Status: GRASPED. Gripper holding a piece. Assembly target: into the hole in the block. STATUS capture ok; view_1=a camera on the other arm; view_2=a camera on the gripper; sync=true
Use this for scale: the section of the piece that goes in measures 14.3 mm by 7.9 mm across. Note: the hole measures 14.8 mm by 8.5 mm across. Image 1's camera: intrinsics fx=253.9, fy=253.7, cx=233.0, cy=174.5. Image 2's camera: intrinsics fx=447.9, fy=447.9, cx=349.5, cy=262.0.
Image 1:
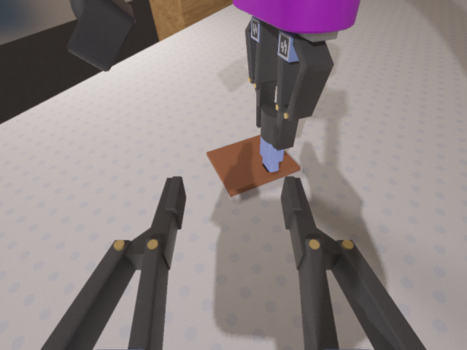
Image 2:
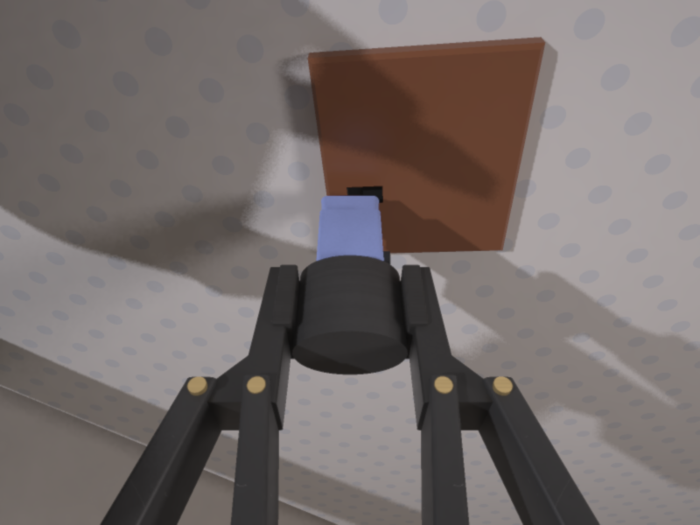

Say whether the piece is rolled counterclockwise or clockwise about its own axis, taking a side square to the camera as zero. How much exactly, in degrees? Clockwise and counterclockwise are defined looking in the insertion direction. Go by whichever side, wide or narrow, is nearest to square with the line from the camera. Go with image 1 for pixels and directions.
Hard to tell from this view: somewhere between 11° counterclockwise and 39° counterclockwise. A closer look or another angle would help.
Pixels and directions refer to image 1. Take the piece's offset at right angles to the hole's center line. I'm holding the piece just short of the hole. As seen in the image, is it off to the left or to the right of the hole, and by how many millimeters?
To the right, 2.7 mm
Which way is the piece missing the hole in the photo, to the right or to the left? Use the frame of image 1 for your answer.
It's missing it to the right.
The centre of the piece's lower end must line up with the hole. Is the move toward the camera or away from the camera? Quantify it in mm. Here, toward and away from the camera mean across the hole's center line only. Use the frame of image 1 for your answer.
away, 5.5 mm
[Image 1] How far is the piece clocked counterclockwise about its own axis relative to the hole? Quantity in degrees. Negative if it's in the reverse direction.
-5
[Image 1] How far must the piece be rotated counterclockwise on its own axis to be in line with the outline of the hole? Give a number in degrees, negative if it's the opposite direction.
+5
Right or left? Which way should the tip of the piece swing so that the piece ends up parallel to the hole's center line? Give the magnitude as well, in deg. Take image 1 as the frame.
right, 1°
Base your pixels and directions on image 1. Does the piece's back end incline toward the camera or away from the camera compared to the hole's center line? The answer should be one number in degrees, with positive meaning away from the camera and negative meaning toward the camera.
+4
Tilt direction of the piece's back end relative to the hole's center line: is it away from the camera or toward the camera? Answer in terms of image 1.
away
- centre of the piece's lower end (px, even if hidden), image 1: (270, 168)
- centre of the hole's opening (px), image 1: (267, 167)
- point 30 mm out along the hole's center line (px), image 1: (268, 147)
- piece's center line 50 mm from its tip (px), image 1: (273, 131)
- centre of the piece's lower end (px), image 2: (349, 198)
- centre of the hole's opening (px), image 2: (365, 195)
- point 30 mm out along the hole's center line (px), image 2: (363, 242)
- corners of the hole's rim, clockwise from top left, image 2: (346, 187), (382, 185), (383, 202), (348, 204)
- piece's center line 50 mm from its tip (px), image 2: (349, 291)
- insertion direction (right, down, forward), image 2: [0.05, -0.69, 0.72]
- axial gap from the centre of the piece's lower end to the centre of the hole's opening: 3.1 mm
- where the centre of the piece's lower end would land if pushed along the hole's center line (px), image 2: (350, 194)
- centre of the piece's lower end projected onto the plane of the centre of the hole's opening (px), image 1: (269, 170)
